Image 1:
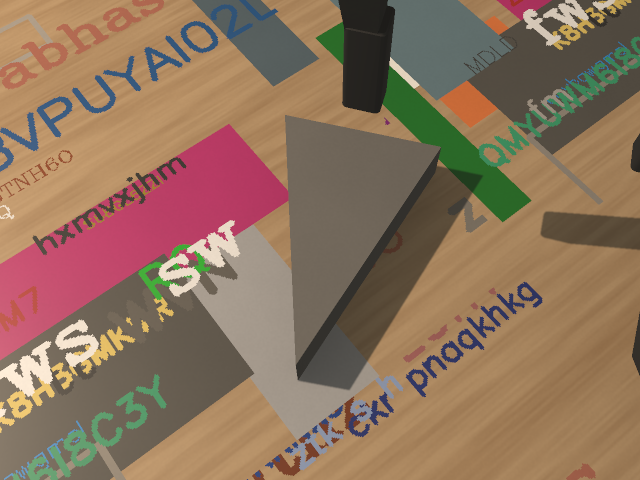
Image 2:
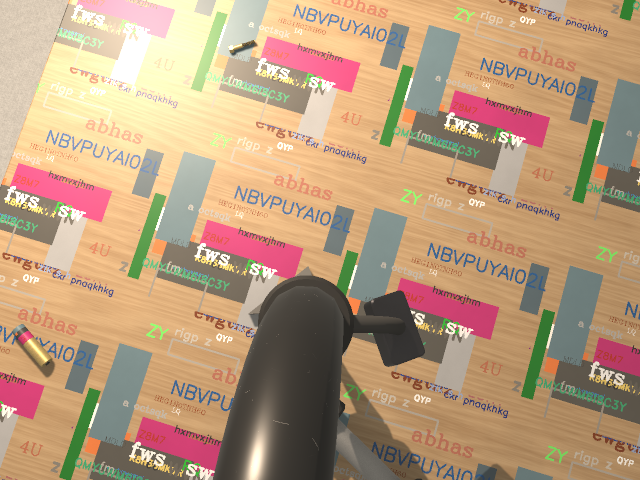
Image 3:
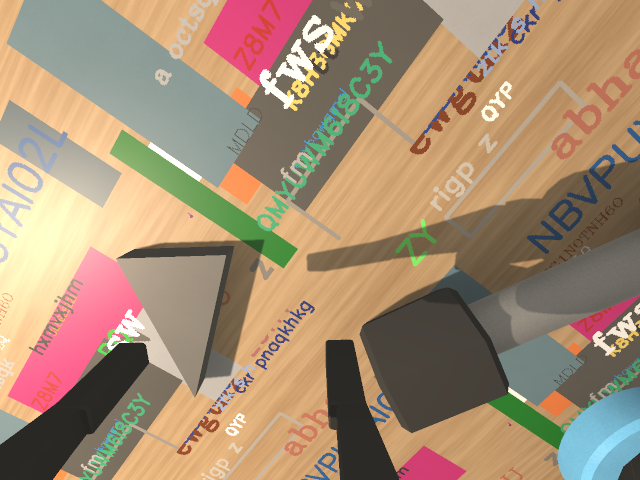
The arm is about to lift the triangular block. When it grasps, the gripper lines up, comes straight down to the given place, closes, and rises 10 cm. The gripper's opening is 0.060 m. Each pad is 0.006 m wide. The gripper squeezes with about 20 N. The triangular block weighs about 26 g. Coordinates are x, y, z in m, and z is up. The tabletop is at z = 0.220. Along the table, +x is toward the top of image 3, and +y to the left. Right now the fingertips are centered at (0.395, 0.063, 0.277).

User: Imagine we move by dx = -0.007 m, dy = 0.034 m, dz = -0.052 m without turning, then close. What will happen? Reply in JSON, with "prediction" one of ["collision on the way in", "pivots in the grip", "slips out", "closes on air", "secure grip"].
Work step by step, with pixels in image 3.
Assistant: Open fingertips: (137, 301) and (256, 300)
Their height above the table: 0.006 m
Way in: clear.
The fingers overlap it by 0.009 m from their tips.
Width at the pads: 0.034 m
Once gripped, the pads press on it about 20° from head-on.
Weight: about 26 g
Center of mass: (186, 301), 0.001 m horizontally from the middle of where it's gripped
The pads can hold that.
Answer: {"prediction": "secure grip"}

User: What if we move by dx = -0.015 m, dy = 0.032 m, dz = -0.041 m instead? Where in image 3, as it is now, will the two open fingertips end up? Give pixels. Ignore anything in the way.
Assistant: (130, 326) and (255, 325)

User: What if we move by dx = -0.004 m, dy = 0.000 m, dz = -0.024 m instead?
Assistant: (180, 324) and (323, 322)

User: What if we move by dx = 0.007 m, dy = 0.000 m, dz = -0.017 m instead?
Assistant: (169, 309) and (323, 307)

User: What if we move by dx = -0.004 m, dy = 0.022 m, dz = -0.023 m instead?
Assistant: (125, 327) and (270, 325)

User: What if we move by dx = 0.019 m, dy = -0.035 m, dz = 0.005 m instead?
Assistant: (244, 308) and (437, 305)

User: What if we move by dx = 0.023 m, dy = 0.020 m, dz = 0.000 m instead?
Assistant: (74, 292) and (263, 289)
